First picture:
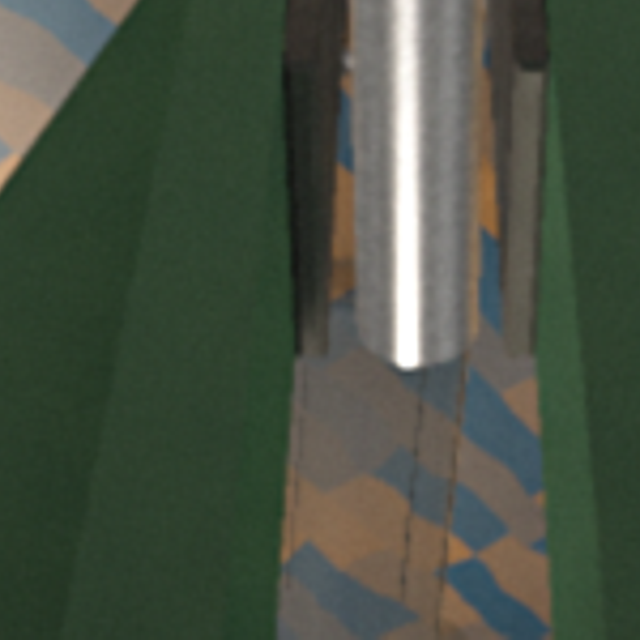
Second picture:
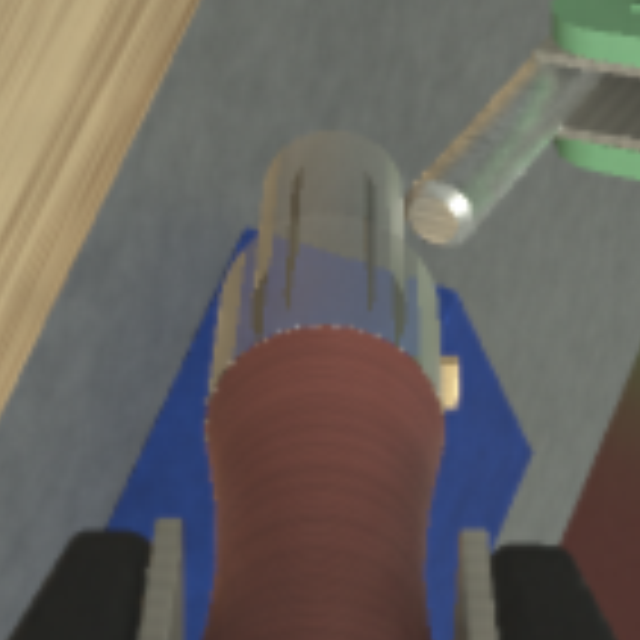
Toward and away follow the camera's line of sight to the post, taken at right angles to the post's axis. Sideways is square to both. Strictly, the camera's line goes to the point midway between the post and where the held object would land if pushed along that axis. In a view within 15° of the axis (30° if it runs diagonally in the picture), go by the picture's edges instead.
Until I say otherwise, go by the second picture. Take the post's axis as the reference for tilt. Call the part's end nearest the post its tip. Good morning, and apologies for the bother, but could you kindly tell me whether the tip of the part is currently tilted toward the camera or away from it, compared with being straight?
Away
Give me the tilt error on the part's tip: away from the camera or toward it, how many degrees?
Away from the camera, 21°
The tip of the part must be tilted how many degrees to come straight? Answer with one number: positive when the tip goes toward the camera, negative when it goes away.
+21°
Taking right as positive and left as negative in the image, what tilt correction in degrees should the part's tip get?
16°
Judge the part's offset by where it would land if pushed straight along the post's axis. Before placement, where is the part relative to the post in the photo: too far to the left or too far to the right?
It's too far to the left.
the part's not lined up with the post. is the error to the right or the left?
to the left
